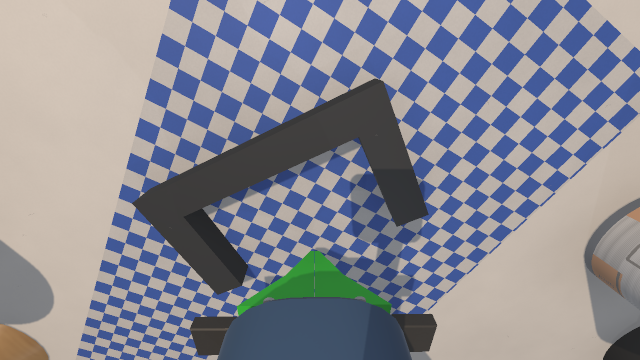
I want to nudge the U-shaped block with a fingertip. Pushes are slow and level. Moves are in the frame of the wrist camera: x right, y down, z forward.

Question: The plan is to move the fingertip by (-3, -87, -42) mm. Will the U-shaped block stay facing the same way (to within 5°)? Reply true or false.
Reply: false

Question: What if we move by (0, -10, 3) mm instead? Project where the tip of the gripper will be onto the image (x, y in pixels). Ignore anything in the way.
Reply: (314, 236)

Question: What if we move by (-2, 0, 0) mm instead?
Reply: (311, 254)
